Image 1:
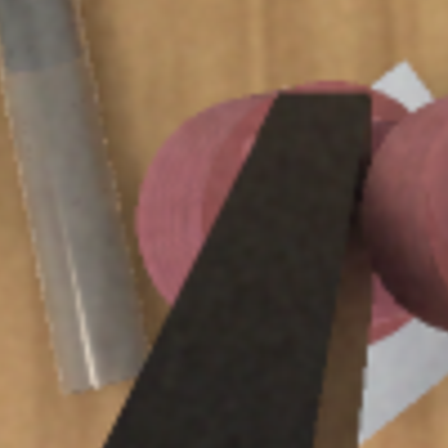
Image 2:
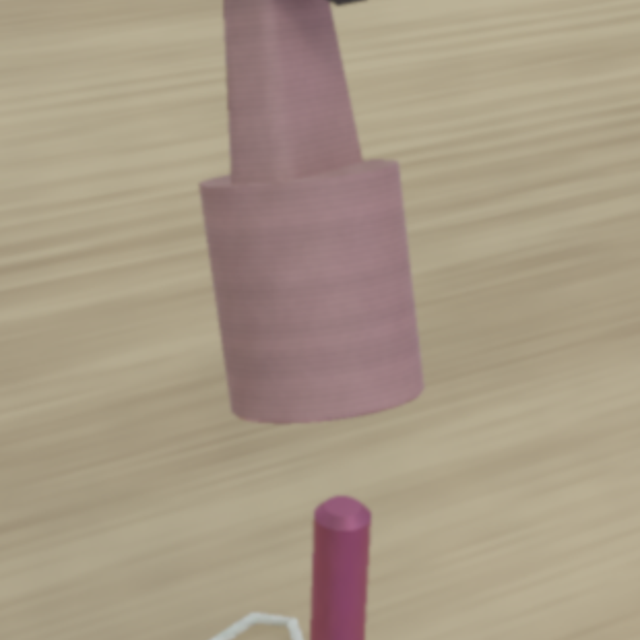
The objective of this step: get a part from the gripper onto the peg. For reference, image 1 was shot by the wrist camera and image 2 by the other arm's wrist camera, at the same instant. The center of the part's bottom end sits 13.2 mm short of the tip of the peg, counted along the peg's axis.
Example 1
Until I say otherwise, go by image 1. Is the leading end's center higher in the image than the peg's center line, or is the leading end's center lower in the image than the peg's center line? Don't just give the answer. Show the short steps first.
Leading end at (252, 216), peg at (293, 255)
Gap along the axis ≈ 13.2 mm
Pushed straight on, it lands at (272, 218)
Its miss has a component of 36.7 px toward the top of the picture
Scale that way ≈ 12.92 px/mm
Offset = 36.7 / 12.92 = 2.8 mm
Final answer: Higher
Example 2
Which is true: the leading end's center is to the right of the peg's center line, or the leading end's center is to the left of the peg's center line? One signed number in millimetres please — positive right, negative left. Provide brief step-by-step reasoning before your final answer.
Leading end at (252, 216), peg at (293, 255)
Gap along the axis ≈ 13.2 mm
Pushed straight on, it lands at (272, 218)
Its miss has a component of 22.4 px left
Scale that way ≈ 12.57 px/mm
Offset = 22.4 / 12.57 = 1.8 mm
Final answer: -1.8
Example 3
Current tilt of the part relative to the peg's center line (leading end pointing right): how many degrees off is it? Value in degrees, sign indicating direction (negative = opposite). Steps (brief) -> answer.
Leading end at (252, 216)
30 mm back along its center line: (377, 214)
If it were straight, that would be at (194, 209)
The difference has a component of 180.0 px right
At about 16.47 px/mm, that's 180.0 / 16.47 = 10.9 mm
Its tail end leans asin(10.9 / 30) = 21° that way, so its leading end points left
Final answer: -21
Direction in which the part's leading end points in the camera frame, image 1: [-0.36, 0.21, 0.91]
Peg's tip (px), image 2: (342, 505)
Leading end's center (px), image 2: (328, 401)
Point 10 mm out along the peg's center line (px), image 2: (346, 415)
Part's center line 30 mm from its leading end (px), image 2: (284, 56)
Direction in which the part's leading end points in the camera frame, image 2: [0.10, 0.95, 0.28]
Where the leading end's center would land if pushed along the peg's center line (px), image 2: (324, 522)
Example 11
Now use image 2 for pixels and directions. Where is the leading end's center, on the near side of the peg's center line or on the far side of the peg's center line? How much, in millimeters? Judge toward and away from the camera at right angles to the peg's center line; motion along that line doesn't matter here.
Near side, 2.9 mm
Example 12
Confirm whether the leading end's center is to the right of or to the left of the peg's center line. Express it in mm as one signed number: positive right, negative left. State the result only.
-1.7
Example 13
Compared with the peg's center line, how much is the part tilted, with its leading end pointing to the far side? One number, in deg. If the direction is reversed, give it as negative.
-19
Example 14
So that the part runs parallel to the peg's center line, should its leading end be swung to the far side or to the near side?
Far side
